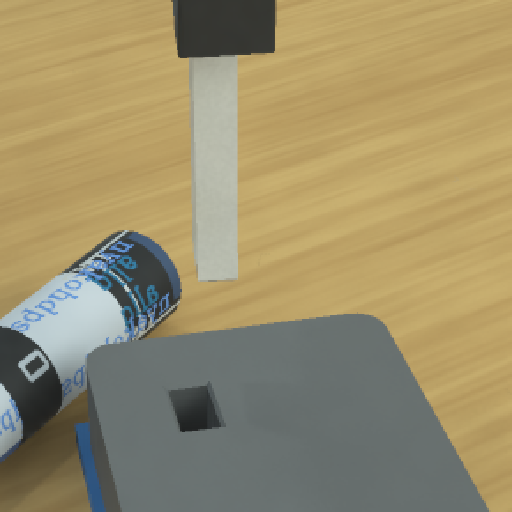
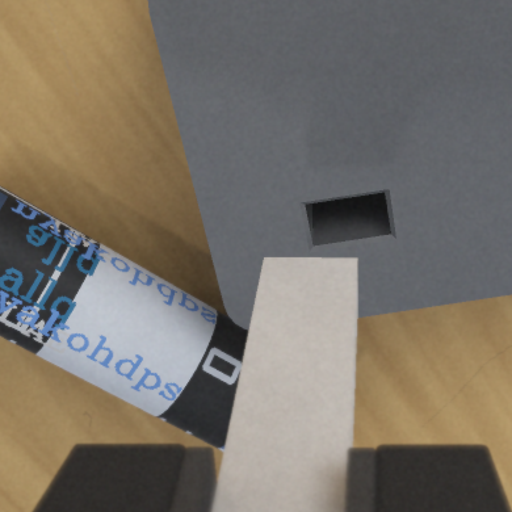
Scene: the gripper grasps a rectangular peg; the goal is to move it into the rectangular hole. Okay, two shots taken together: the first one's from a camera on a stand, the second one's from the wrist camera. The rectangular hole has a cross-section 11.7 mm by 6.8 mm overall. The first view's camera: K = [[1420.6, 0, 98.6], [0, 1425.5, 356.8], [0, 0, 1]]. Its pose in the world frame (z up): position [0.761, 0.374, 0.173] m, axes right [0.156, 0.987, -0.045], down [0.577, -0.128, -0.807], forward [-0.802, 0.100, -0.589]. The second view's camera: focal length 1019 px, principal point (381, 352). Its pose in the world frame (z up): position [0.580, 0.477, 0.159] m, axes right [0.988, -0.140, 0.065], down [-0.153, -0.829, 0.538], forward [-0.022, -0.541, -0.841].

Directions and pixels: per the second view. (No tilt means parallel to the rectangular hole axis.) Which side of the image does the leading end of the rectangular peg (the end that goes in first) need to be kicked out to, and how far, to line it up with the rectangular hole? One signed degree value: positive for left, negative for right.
4°

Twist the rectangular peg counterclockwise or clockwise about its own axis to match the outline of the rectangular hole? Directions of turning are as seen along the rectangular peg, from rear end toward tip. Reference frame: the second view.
Counterclockwise

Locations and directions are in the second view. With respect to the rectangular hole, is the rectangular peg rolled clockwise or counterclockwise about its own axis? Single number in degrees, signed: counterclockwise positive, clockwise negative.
-8

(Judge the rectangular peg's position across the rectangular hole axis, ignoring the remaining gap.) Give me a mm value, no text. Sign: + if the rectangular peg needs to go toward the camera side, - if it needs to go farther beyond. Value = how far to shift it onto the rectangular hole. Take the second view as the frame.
-4

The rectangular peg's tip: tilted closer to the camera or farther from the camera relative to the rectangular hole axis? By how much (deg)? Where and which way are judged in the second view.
0 deg

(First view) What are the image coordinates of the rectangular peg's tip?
(215, 265)

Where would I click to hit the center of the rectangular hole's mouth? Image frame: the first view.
(194, 405)

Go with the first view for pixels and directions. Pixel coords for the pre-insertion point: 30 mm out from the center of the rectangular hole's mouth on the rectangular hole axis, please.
(193, 255)

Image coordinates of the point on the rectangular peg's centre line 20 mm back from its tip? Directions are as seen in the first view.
(213, 152)

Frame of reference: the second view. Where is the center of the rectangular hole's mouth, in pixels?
(348, 221)

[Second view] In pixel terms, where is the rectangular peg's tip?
(311, 278)

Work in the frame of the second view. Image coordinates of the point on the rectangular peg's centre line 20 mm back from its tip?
(301, 369)

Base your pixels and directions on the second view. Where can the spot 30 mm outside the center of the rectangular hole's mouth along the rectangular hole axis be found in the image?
(358, 327)

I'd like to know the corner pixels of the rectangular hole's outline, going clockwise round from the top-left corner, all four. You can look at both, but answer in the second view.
(305, 206), (385, 194), (391, 236), (313, 248)

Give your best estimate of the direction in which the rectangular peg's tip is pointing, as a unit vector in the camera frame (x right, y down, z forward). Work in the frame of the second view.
[0.00, -0.55, 0.84]

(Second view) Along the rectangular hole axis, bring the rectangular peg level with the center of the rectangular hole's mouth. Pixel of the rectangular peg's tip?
(310, 197)

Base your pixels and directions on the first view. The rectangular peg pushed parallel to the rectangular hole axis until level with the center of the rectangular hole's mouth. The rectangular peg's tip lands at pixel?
(214, 385)

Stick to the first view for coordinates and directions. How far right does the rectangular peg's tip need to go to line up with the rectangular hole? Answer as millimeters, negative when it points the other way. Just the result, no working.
-4
